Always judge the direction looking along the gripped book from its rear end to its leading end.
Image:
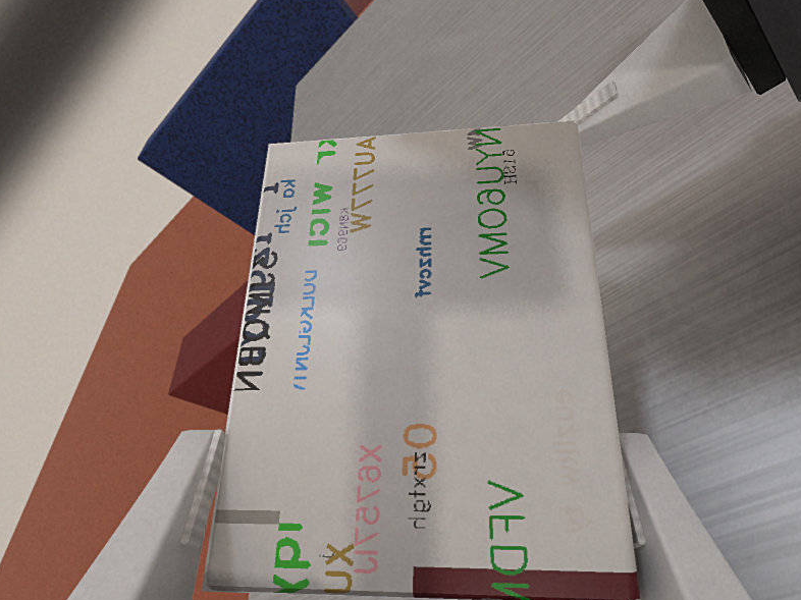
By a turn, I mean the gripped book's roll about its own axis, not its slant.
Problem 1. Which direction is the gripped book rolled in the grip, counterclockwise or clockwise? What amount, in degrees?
8 degrees counterclockwise
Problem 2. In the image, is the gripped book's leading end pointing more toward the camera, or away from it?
Away
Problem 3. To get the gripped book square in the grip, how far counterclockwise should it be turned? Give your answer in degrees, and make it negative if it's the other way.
-8
